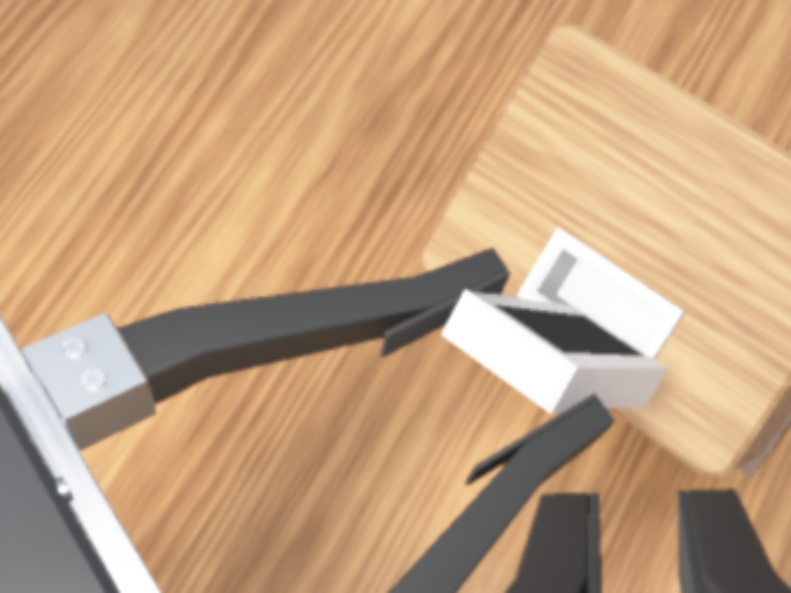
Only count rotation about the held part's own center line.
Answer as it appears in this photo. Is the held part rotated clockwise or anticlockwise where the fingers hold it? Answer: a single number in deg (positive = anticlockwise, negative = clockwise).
21.9
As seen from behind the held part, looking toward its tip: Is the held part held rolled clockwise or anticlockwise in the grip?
anticlockwise
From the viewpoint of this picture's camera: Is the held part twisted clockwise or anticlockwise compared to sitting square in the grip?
anticlockwise
